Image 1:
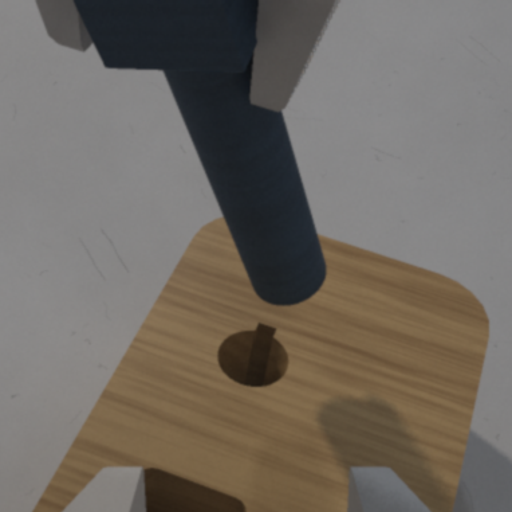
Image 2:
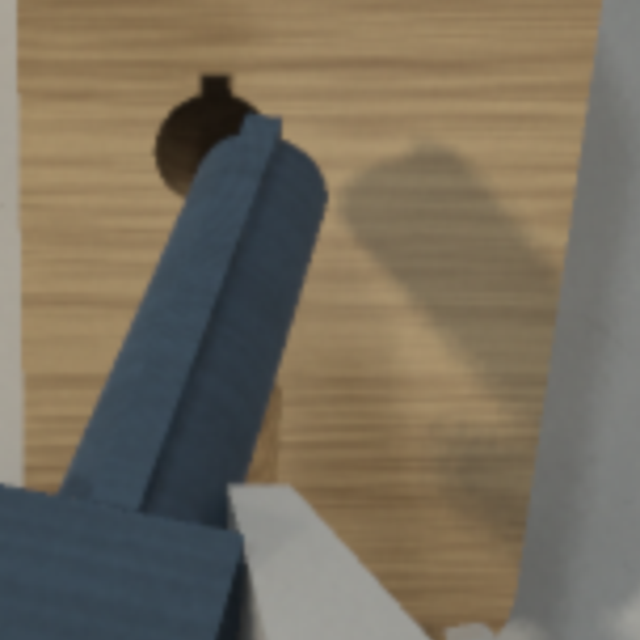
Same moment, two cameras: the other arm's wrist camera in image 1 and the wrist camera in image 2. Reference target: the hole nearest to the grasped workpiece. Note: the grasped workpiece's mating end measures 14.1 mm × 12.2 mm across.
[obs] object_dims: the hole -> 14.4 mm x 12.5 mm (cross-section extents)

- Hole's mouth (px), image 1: (253, 358)
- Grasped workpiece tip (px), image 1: (288, 274)
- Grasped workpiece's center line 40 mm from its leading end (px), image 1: (220, 80)
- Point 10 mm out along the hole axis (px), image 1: (260, 320)
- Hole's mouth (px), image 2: (213, 149)
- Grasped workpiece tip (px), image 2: (261, 191)
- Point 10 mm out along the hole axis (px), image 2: (222, 183)
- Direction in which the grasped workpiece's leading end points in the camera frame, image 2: [0.30, -0.57, 0.77]
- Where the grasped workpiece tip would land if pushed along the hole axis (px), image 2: (238, 124)
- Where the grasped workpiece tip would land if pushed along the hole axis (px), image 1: (271, 351)

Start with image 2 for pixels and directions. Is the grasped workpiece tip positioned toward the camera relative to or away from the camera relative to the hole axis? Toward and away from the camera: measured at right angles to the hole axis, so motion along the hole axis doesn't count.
Toward

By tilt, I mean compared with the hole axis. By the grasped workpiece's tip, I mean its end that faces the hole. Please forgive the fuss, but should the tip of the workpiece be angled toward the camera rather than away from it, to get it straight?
No

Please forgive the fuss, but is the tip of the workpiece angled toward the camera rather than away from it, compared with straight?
Yes

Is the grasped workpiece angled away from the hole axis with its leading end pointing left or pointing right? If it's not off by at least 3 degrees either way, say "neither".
Right

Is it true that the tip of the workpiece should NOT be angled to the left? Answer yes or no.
no

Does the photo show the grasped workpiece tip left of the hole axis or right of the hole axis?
Right

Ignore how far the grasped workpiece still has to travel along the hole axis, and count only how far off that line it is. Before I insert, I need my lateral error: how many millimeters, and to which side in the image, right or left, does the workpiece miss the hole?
3.3 mm, right
